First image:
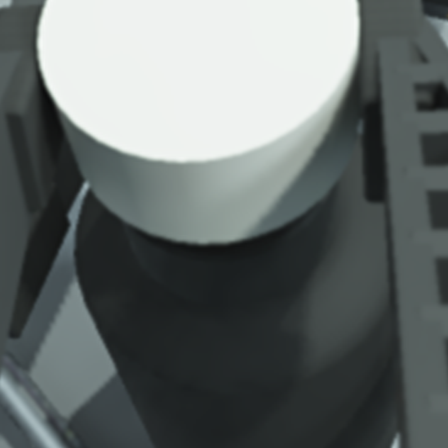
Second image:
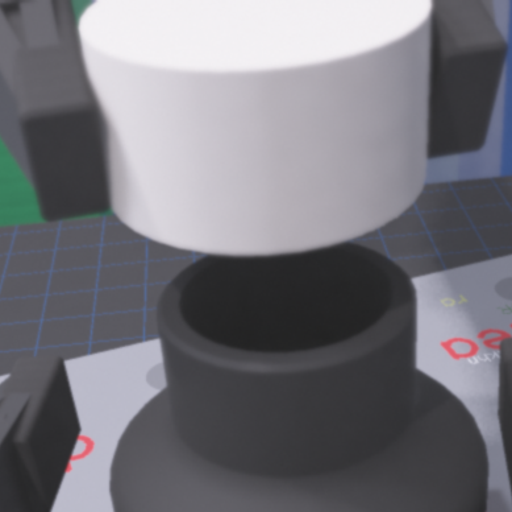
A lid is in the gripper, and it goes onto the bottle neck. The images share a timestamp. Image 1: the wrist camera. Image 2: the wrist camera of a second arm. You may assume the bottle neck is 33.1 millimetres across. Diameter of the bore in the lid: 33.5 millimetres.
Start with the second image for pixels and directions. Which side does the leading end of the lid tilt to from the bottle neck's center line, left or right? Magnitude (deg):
0°
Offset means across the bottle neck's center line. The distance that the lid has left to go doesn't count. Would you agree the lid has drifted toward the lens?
No
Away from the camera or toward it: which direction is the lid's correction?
Toward the camera.
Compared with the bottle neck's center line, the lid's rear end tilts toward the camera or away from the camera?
Toward
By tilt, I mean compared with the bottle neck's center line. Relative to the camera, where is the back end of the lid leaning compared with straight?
Toward the camera
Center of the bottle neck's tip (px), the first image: (221, 152)
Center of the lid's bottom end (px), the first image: (214, 113)
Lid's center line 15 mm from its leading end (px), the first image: (201, 47)
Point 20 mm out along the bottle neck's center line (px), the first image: (205, 78)
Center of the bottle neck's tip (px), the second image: (285, 294)
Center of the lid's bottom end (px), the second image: (266, 177)
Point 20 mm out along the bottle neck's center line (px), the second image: (274, 144)
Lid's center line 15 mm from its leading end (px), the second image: (257, 54)
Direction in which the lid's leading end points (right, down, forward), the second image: [0.06, 0.81, 0.58]
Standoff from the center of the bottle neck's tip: 15.0 mm
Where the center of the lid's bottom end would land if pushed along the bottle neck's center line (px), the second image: (274, 285)
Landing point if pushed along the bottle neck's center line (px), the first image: (226, 168)
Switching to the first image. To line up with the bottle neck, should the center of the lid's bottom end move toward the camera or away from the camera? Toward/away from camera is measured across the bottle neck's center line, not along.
Away
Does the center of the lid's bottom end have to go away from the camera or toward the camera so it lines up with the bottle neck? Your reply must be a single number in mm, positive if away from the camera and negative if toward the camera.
2.6
